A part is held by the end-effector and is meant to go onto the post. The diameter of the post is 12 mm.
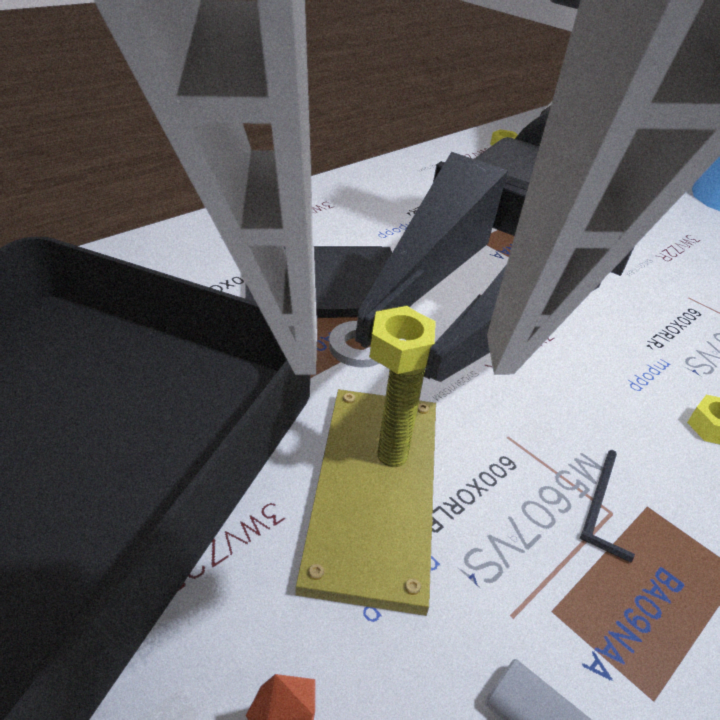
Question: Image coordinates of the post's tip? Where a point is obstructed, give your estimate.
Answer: (408, 364)
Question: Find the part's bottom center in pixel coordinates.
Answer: (399, 351)
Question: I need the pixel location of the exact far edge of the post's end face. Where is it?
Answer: (409, 353)
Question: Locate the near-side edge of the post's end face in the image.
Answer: (406, 375)
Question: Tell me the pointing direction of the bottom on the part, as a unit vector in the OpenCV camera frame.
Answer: [-0.10, 0.73, 0.67]
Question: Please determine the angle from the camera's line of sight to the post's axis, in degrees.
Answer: 49.8 degrees
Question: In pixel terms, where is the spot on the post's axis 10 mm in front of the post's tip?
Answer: (412, 340)
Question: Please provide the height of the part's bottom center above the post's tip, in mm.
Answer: 5.0 mm
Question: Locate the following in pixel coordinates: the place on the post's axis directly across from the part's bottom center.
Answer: (410, 352)
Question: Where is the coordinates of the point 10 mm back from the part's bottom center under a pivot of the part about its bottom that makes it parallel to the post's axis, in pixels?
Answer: (403, 327)
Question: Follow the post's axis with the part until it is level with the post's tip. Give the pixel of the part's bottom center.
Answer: (398, 363)
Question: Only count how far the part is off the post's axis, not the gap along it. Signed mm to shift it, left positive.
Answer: -3.4 mm
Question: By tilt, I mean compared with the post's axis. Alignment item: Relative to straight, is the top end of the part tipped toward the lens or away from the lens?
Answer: The top end is tipped 2.0° toward the lens.
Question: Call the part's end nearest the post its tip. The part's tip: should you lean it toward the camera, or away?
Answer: toward
